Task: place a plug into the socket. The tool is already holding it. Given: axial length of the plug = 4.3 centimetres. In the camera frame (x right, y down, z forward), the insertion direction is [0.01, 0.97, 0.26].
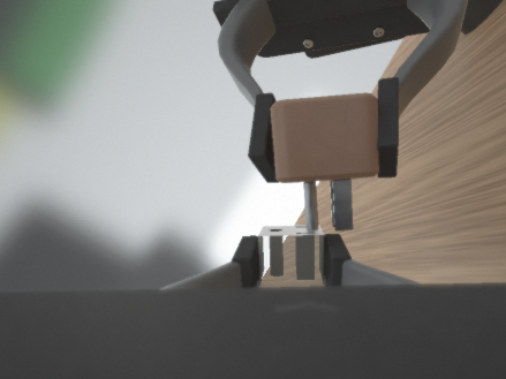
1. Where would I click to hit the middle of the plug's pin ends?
[328, 229]
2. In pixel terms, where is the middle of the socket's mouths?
[291, 229]
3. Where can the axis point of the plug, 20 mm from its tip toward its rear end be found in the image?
[325, 174]
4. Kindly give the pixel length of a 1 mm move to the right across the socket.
2.6
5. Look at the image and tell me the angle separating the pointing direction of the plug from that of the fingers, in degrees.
28
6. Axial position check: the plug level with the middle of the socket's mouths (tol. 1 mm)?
Yes
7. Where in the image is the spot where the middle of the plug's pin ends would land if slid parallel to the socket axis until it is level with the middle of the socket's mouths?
[328, 230]
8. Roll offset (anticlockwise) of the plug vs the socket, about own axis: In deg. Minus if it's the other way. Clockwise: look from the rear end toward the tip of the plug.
-3
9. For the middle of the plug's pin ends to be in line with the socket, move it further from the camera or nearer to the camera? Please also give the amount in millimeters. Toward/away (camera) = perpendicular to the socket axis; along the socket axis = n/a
Hard to tell from this view: somewhere between 6.0 mm nearer and 4.0 mm further. I'd look again from closer, or from another side.
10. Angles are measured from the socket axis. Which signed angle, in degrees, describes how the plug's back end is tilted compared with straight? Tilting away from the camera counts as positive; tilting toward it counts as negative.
+3°
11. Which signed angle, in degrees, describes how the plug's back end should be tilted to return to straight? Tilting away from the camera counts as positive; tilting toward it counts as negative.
-3°
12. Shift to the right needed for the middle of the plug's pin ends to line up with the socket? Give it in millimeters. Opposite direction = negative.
-14.0
